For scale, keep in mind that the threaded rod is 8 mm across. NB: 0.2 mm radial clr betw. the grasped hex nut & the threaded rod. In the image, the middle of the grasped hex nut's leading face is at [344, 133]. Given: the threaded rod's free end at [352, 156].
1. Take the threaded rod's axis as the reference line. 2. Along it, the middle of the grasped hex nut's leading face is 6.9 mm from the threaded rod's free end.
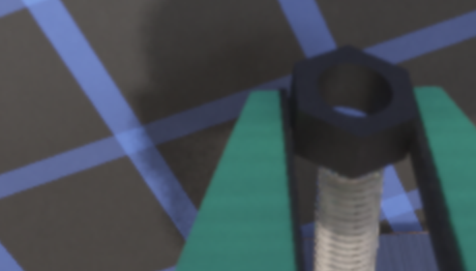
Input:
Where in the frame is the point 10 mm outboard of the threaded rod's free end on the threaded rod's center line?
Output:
[356, 93]

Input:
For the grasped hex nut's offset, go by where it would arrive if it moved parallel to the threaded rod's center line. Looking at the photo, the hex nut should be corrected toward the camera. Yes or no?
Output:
No

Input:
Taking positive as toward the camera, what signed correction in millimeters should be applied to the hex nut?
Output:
-3.4 mm

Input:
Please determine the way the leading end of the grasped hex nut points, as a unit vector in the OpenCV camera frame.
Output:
[-0.10, 0.79, 0.61]

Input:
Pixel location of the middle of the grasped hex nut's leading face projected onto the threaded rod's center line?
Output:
[355, 113]

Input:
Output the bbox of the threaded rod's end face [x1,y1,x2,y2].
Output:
[319, 133, 384, 180]

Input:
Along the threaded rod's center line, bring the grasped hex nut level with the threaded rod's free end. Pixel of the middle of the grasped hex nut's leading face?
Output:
[342, 176]

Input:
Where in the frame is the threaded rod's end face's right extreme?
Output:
[384, 159]

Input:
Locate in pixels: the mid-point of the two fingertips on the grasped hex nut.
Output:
[344, 105]

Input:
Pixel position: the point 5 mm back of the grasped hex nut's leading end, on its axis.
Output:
[352, 101]

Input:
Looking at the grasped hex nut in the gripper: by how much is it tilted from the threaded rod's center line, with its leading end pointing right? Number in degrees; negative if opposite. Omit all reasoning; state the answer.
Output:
-6

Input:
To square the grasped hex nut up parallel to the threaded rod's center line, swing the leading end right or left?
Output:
right
